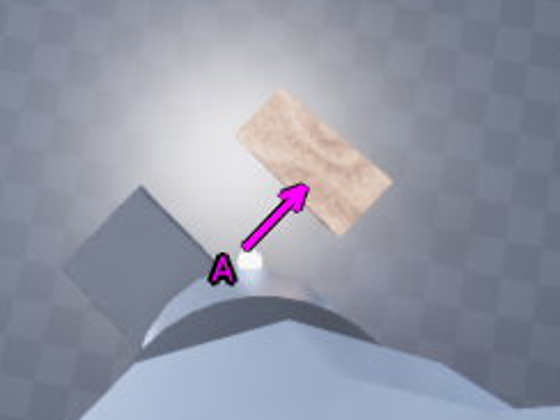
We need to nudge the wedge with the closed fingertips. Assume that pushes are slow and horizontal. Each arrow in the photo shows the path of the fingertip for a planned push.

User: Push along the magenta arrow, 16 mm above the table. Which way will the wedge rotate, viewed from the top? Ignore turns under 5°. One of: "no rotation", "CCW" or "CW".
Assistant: no rotation
